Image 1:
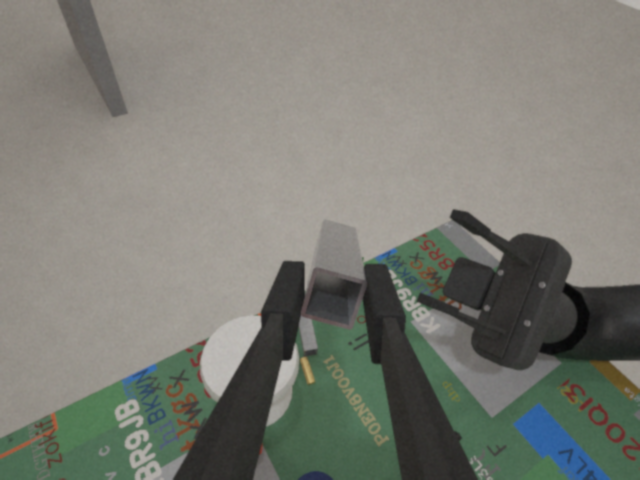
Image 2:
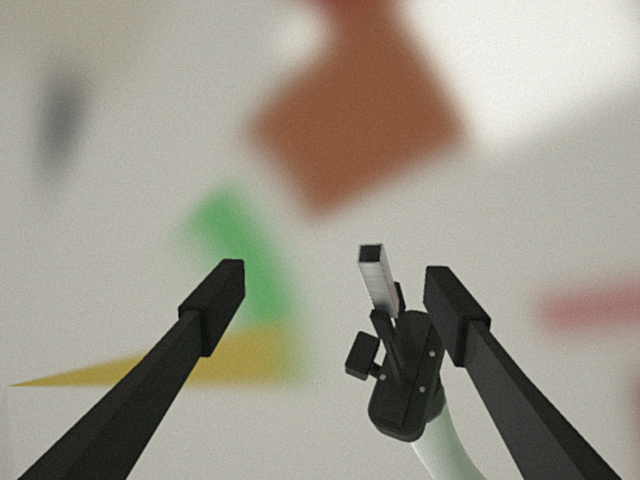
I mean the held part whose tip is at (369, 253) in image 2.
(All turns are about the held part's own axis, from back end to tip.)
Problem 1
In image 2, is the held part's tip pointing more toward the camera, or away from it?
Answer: Toward
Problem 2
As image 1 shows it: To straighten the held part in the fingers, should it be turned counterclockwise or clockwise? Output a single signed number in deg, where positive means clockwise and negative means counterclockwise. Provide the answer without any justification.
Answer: -14
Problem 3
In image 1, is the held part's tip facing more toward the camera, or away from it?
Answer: Away
